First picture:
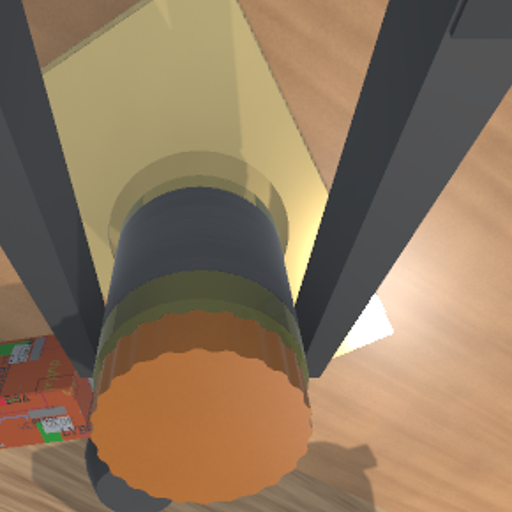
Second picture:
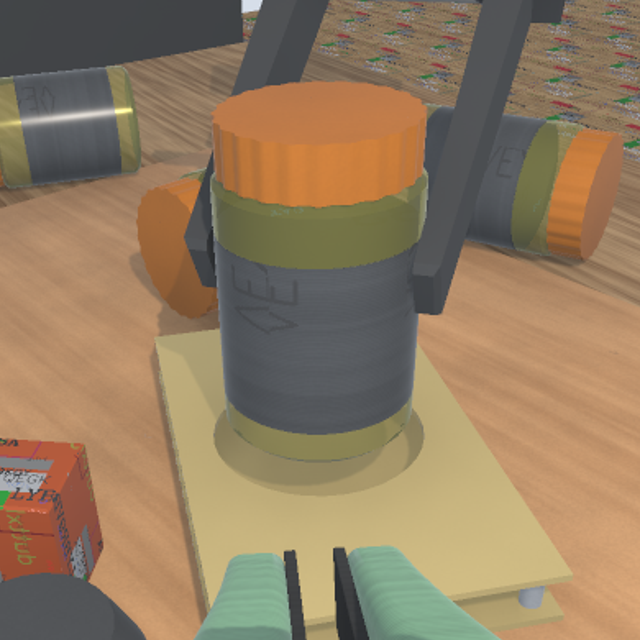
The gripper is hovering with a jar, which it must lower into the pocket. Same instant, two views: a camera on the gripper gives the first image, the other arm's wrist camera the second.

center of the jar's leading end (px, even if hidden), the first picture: [198, 248]
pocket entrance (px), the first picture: [198, 238]
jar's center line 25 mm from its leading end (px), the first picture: [199, 295]
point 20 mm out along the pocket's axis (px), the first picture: [199, 274]
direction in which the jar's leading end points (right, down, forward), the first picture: [0.00, -0.63, 0.77]
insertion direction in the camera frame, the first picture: [0.00, -0.63, 0.77]
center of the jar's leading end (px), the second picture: [318, 411]
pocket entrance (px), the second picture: [318, 430]
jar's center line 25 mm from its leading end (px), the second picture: [318, 324]
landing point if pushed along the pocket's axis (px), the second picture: [318, 430]
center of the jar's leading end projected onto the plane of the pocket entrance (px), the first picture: [198, 238]
